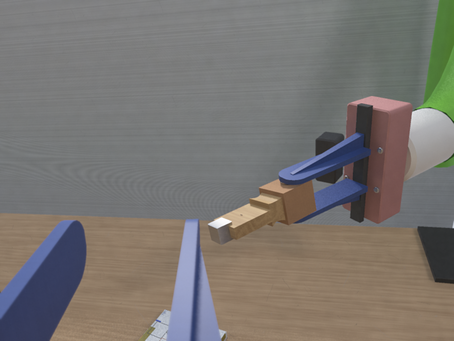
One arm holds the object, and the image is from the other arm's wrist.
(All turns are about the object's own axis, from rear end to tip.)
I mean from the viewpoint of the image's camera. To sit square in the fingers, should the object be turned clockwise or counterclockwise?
Clockwise

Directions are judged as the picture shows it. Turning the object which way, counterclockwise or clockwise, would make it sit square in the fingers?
Clockwise
